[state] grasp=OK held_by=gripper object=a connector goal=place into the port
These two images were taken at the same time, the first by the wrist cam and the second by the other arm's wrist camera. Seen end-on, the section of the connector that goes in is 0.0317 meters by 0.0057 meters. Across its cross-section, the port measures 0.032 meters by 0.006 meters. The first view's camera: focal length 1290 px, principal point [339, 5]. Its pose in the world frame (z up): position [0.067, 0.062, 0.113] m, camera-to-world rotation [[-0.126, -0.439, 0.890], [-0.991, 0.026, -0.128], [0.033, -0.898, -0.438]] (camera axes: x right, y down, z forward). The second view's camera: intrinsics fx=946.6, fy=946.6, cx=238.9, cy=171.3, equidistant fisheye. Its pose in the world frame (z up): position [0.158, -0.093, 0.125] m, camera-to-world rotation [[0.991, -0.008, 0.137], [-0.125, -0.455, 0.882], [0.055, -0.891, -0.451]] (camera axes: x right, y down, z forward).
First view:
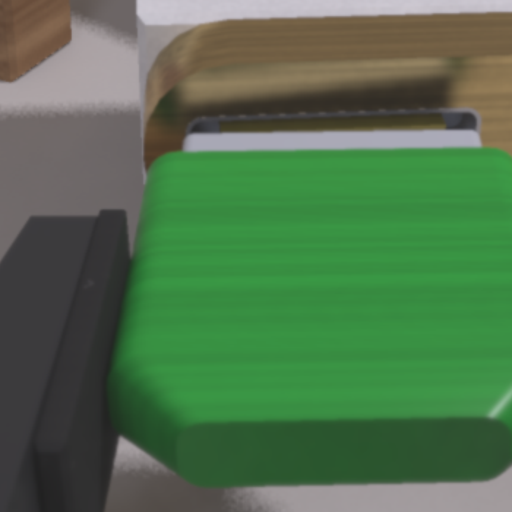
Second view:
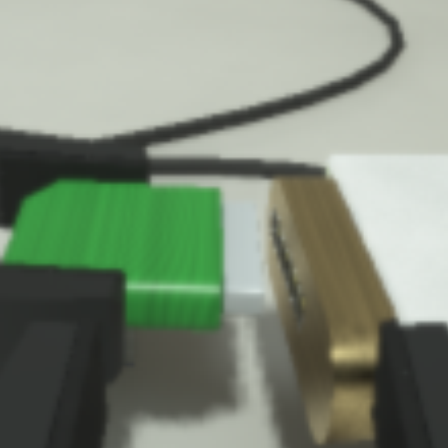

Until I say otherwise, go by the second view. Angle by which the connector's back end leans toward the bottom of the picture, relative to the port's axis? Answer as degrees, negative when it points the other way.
-3
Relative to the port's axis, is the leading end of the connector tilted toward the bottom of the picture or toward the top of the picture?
Down
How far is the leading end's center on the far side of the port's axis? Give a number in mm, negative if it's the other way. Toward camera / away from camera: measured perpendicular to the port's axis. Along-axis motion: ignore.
+0.1
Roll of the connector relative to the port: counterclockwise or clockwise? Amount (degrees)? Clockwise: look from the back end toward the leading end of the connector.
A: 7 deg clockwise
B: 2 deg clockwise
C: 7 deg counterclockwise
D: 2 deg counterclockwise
D
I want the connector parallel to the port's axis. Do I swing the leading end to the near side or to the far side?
Far side
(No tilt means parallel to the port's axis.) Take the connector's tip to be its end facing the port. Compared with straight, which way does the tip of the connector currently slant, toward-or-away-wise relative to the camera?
Toward the camera
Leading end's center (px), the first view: [332, 153]
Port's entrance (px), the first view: [335, 139]
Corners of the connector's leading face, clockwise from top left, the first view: [183, 132], [480, 128], [477, 173], [185, 177]
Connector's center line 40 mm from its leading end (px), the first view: [343, 424]
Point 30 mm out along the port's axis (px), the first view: [375, 314]
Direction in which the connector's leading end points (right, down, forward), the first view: [-0.03, -0.44, 0.90]
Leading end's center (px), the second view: [258, 255]
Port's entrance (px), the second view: [286, 263]
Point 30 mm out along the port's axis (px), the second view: [114, 266]
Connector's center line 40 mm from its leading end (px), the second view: [31, 246]
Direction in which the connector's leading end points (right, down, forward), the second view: [1.00, 0.04, 0.05]
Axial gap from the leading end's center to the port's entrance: 4.8 mm
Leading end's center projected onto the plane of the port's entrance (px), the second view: [285, 254]
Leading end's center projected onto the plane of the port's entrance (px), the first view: [326, 130]
